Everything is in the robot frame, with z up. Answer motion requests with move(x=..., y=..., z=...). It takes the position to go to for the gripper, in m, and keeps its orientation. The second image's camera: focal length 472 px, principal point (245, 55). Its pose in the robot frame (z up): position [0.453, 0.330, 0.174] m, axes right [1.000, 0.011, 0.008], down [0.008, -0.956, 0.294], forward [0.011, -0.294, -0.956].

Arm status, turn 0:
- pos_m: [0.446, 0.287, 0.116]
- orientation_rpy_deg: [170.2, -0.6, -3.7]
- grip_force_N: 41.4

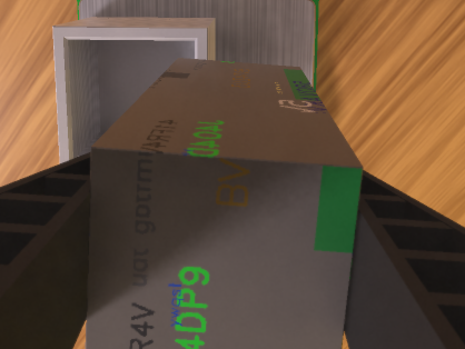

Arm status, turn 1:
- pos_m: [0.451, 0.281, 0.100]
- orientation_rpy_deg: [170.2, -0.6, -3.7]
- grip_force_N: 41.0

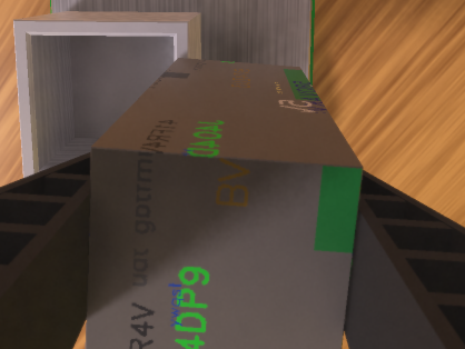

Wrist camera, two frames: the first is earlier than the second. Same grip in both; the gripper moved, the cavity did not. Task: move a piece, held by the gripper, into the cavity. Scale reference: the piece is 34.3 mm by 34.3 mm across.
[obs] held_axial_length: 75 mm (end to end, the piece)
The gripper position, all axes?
[0.451, 0.281, 0.100]
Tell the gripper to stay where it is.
move(x=0.451, y=0.281, z=0.100)
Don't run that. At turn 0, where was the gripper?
[0.446, 0.287, 0.116]
